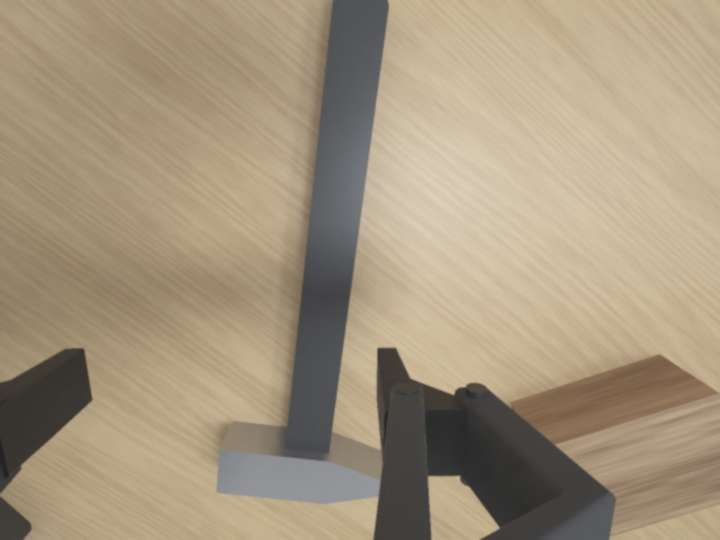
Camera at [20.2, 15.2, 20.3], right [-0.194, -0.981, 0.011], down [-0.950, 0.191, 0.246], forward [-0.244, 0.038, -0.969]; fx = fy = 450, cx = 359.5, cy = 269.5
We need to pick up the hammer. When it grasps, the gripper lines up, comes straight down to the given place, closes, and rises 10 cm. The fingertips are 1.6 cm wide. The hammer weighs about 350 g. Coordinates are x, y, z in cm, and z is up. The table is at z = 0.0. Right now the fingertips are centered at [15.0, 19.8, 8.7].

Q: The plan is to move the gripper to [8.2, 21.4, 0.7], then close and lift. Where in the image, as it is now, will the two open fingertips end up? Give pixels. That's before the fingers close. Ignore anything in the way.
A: [196, 428] and [361, 427]

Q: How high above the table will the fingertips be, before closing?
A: 0.7 cm

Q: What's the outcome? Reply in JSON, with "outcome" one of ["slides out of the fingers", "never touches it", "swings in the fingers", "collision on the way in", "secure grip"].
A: {"outcome": "secure grip"}
